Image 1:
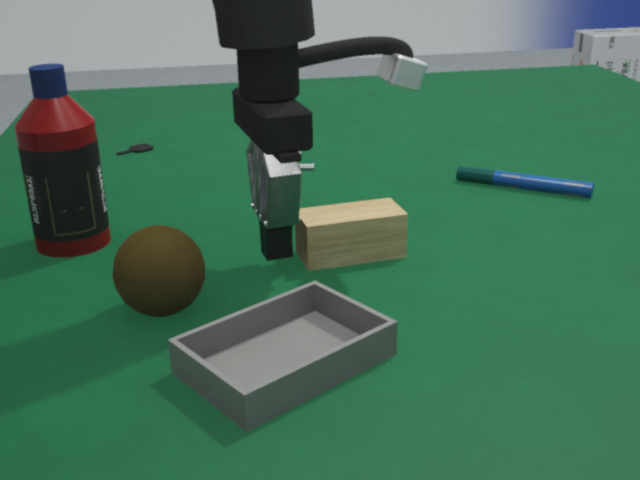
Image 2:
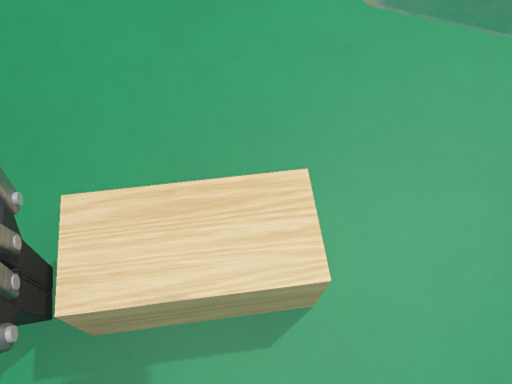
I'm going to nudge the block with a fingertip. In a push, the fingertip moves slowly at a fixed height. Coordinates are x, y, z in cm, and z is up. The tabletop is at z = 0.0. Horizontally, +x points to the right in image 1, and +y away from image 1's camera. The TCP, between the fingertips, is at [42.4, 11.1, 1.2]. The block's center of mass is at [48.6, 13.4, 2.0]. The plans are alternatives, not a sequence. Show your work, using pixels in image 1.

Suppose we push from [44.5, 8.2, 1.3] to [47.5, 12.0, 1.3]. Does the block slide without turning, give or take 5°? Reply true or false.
Center of mass: [350, 233]
Path: [301, 267] to [337, 247]
The line of the push goes through the center of mass.
The fingertip meets that side 54° from head-on, so it slides along it, and the force ends up left of the center of mass.
That turns it clockwise.
Answer: false

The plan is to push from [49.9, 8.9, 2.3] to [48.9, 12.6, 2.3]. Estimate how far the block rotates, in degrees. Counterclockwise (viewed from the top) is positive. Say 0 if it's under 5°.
Center of mass: [350, 233]
Path: [367, 251] to [353, 233]
The line of the push goes through the center of mass.
That leaves almost no lever to turn it.
Answer: 0

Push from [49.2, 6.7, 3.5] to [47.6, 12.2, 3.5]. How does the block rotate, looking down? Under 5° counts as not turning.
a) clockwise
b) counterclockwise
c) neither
Center of mass: [350, 233]
Path: [360, 248] to [338, 222]
Looking along the push, its line passes 1.3 cm left of the center of mass.
Pushing on the left turns it clockwise.
Answer: a
